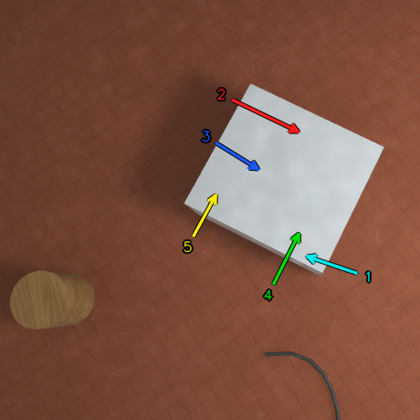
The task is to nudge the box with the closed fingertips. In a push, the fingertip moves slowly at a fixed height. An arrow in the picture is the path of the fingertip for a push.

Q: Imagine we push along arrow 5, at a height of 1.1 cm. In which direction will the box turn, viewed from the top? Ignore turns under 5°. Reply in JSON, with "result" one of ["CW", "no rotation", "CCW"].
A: {"result": "CW"}
